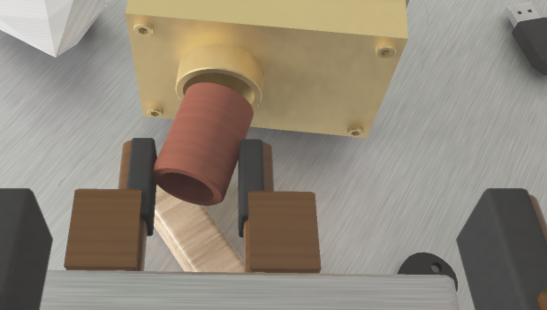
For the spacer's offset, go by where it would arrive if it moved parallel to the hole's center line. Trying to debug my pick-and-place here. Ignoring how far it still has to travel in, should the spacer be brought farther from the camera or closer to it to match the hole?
Farther
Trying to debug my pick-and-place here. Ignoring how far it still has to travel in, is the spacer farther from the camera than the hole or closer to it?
Closer
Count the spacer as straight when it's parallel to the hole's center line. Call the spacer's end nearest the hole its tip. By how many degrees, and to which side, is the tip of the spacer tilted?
12° to the right
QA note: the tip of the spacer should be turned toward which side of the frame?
Left
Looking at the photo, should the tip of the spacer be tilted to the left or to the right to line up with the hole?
To the left.
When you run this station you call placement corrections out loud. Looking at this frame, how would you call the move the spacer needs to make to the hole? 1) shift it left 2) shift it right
1
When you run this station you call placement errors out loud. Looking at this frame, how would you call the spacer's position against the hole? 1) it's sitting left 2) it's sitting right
2
